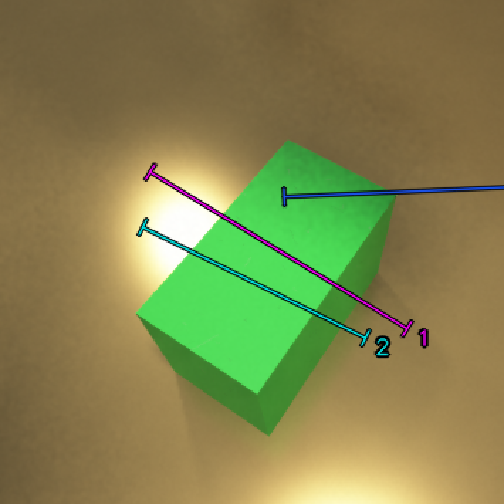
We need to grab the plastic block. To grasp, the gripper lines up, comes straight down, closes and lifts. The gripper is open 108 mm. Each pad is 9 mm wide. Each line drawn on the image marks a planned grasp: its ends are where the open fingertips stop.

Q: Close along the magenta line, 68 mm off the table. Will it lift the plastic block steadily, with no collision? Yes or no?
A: No
